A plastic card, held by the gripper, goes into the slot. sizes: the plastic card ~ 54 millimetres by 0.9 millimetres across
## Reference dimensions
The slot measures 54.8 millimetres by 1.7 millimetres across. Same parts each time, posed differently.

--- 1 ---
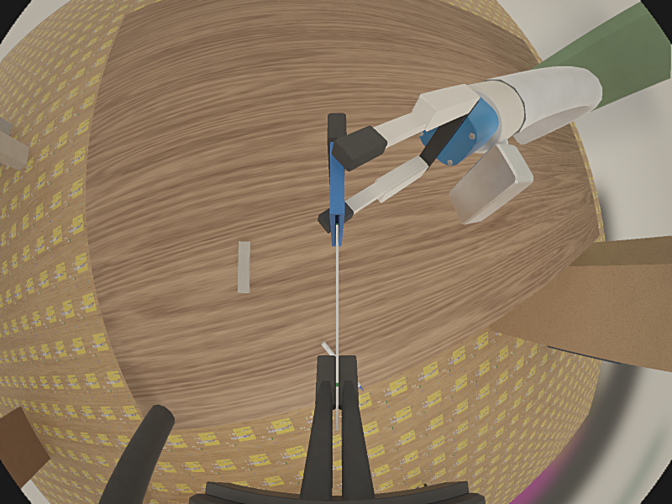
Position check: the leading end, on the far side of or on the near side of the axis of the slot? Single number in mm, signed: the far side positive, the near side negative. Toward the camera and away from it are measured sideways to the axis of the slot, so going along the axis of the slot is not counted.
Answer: 0.0

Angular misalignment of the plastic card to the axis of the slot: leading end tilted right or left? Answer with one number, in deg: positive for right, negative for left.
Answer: 0.0
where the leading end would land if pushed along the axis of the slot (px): (336, 233)
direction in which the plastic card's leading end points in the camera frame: [0.00, -0.98, 0.20]

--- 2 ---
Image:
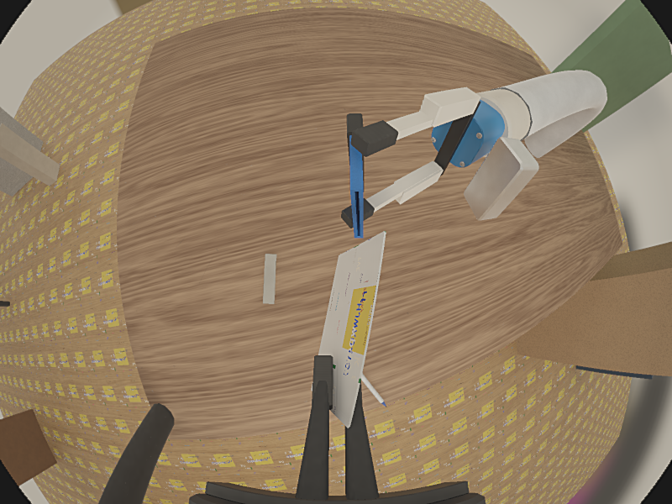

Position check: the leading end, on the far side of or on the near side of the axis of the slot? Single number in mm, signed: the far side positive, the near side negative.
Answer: 0.0

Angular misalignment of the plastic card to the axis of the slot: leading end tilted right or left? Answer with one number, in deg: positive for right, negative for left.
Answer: 9.9
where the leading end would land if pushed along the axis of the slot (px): (358, 218)
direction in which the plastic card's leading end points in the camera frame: [0.19, -0.94, 0.30]

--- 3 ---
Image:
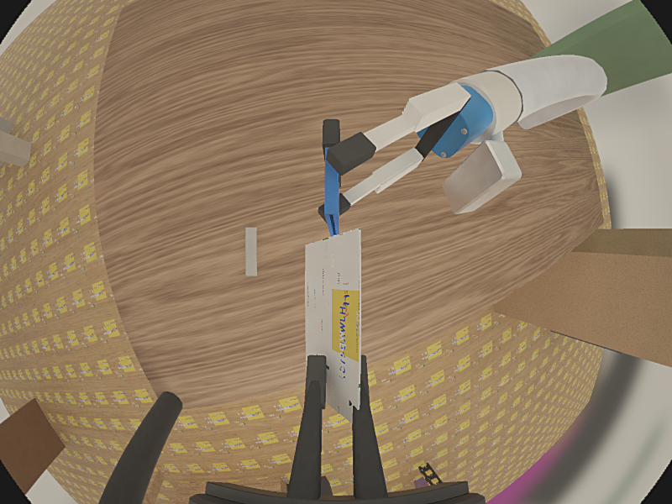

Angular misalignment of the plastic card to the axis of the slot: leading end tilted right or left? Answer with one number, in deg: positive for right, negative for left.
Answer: 0.0
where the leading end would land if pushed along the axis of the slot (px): (327, 218)
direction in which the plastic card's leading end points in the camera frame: [0.00, -0.99, 0.11]

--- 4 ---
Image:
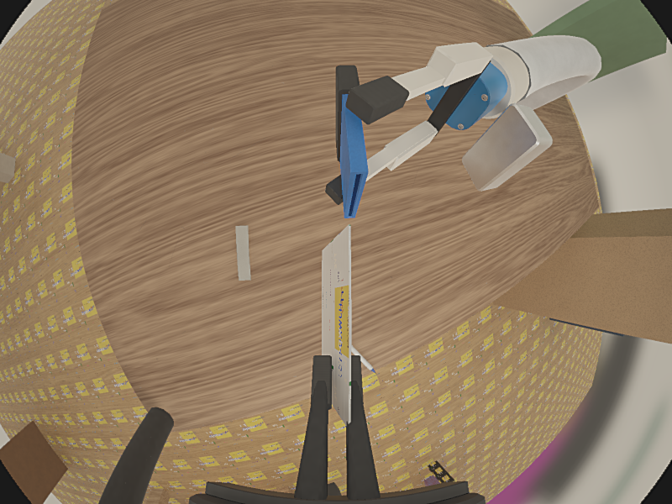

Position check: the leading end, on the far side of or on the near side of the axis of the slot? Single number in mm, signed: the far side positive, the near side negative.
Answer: 19.9

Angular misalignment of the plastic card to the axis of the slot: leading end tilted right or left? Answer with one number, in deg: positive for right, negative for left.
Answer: 3.5
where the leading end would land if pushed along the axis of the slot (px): (331, 214)
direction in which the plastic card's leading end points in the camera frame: [0.00, -0.98, 0.20]

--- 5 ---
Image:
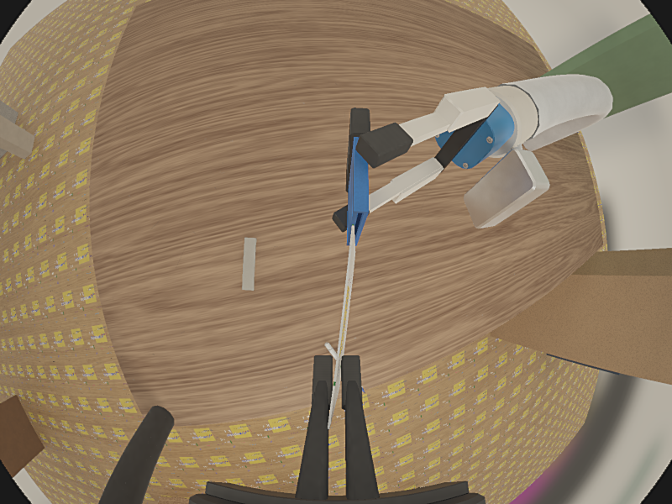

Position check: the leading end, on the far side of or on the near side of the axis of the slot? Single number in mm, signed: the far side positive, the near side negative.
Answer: 4.8

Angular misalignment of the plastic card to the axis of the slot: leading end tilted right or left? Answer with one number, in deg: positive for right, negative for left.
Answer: 4.6
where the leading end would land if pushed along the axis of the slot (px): (354, 235)
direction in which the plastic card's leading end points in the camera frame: [0.12, -0.97, 0.20]

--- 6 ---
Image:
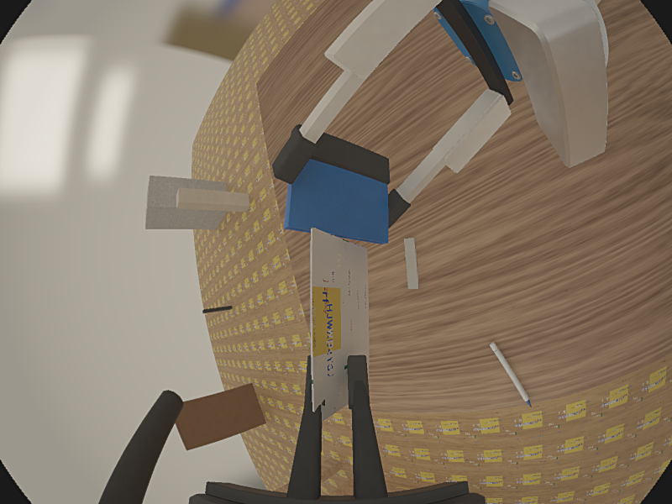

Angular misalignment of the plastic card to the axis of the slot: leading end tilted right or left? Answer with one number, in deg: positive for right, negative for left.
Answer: -2.6
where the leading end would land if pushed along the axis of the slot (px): (344, 237)
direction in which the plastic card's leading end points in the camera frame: [-0.01, -0.98, 0.19]

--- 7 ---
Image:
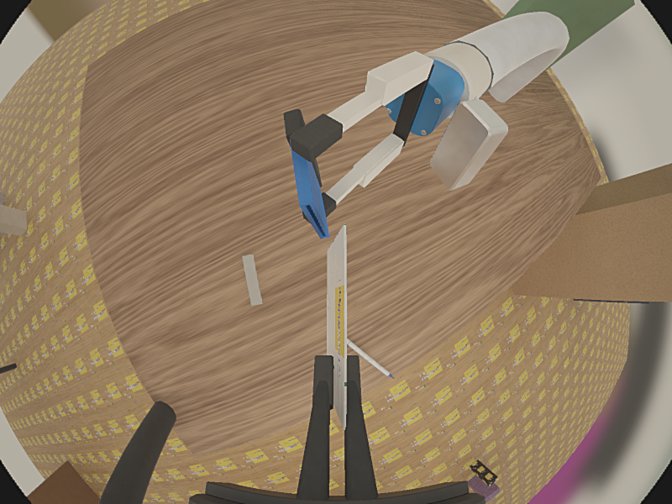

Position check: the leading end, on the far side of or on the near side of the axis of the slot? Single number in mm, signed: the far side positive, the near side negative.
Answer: -0.3

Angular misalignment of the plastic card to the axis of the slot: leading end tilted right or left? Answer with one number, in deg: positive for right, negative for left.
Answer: 11.0
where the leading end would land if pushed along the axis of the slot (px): (331, 221)
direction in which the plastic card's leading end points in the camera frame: [0.00, -0.98, 0.20]

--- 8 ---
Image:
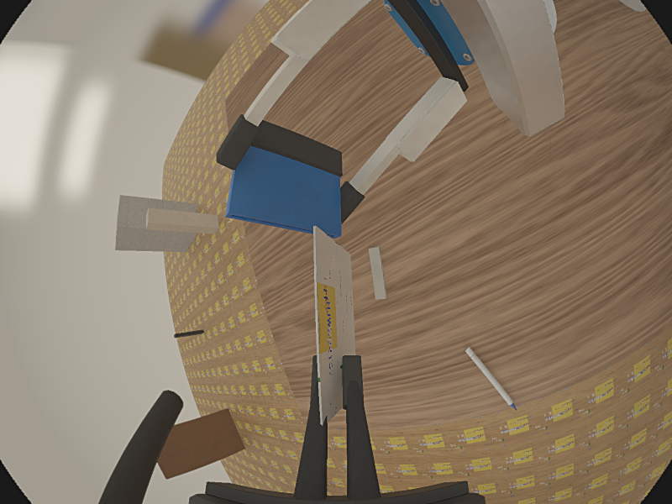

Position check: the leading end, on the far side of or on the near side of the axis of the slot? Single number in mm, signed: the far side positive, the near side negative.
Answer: 16.3

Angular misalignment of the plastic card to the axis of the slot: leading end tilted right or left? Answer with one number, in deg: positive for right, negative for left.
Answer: -1.1
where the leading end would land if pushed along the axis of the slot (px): (335, 237)
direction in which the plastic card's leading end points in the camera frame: [-0.04, -0.96, 0.27]
